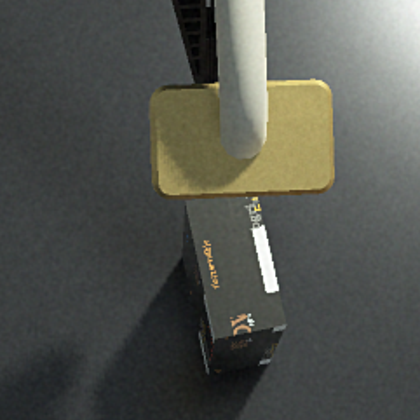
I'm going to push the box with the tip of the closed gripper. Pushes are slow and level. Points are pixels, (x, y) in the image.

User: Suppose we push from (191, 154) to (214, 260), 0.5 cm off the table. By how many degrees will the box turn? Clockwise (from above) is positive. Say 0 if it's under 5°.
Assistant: 0
